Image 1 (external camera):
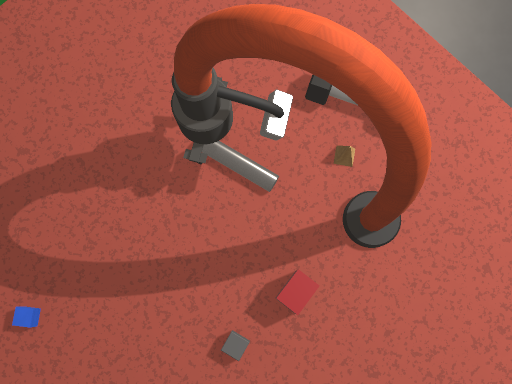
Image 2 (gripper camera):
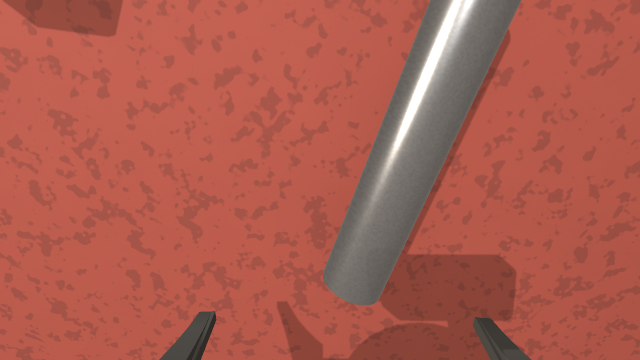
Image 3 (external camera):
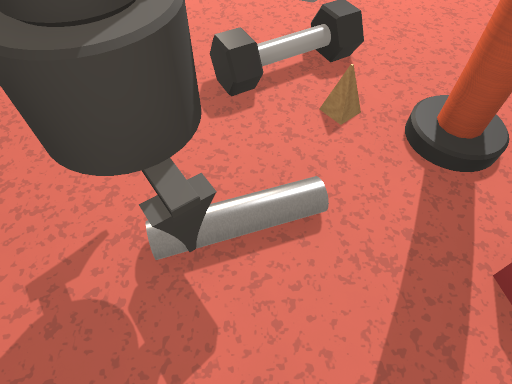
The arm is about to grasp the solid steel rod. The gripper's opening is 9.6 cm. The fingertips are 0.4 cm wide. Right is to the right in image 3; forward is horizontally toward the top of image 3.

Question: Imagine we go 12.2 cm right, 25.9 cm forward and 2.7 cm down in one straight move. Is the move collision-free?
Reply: No.
